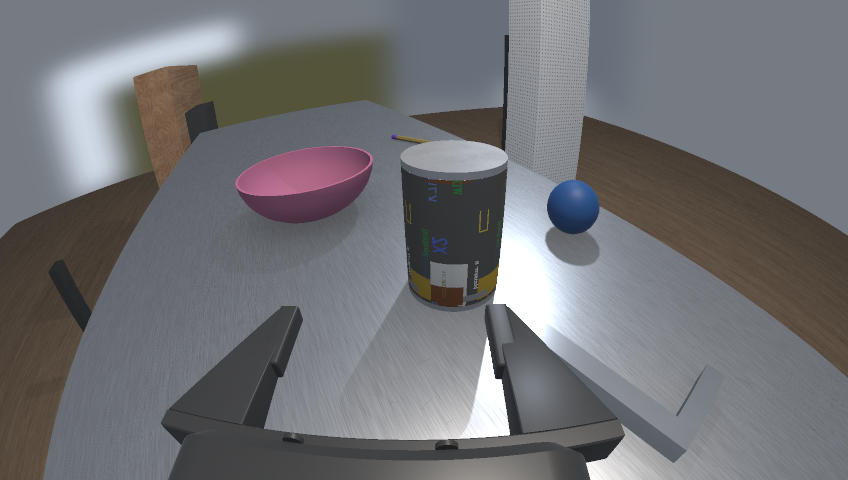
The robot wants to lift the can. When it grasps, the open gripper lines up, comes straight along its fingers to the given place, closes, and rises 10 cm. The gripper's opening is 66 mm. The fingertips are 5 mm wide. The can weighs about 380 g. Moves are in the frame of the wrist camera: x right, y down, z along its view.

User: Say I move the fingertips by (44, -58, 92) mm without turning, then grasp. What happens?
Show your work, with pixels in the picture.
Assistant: Open fingertips: (423, 189) and (528, 187)
Their height above the table: 99 mm
Way in: clear.
The fingers overlap it by 3 mm from their tips.
They only catch its edge, so the first finger pushes it aside.
Answer: A finger catches its edge, and pushes it aside.
